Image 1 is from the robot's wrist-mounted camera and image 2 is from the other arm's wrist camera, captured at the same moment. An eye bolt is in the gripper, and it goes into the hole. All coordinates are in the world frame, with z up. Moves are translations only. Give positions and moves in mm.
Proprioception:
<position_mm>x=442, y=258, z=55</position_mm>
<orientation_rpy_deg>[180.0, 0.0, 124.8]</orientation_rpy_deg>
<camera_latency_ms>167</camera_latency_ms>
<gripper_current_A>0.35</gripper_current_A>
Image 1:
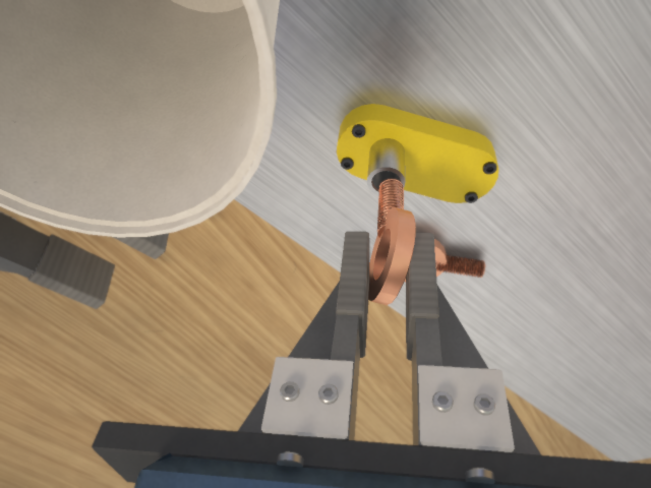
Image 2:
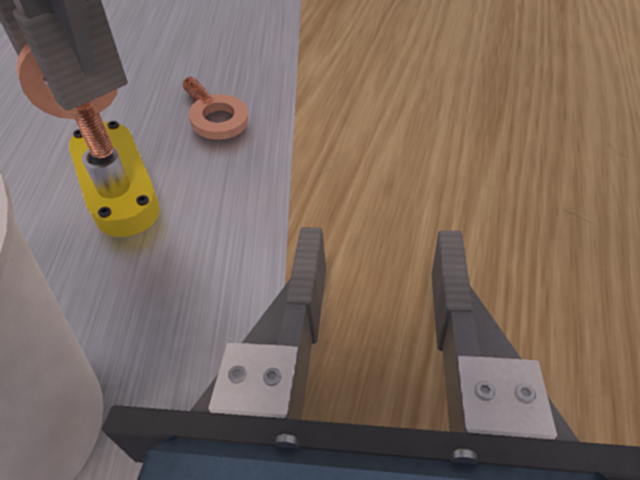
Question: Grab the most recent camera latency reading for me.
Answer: 167 ms

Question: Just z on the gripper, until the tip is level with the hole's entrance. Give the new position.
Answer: x=442, y=258, z=55
